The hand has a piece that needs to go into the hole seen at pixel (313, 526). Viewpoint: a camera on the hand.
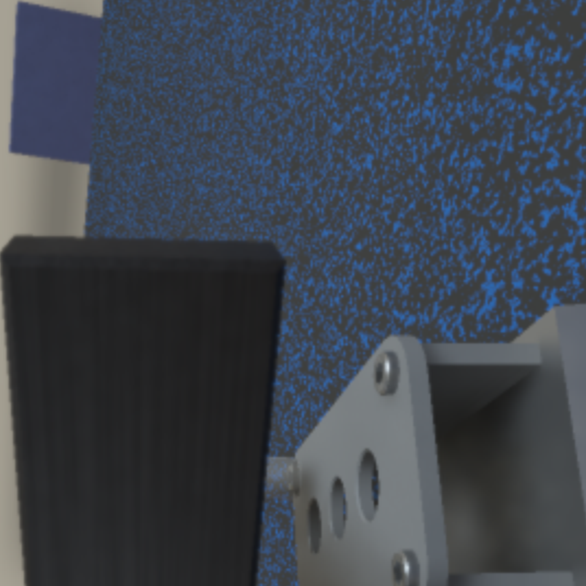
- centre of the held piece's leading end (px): [297, 477]

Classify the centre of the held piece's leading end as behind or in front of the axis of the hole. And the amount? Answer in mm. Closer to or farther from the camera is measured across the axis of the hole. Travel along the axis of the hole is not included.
0.5 mm behind

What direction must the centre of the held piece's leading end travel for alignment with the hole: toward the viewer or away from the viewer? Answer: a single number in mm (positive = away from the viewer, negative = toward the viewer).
-0.5
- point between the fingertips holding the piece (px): [142, 473]
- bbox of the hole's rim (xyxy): [307, 498, 320, 553]
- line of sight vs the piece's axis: 75.6°

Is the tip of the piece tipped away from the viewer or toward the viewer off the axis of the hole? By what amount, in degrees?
1.5° away

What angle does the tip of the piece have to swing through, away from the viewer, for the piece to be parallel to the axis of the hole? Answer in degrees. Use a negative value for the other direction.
-1.5
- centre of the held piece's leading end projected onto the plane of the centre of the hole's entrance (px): [312, 477]
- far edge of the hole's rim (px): [307, 525]
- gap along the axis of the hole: 2.9 mm

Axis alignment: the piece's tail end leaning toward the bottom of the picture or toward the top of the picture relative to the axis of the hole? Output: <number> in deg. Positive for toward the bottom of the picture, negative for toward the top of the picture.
1.3
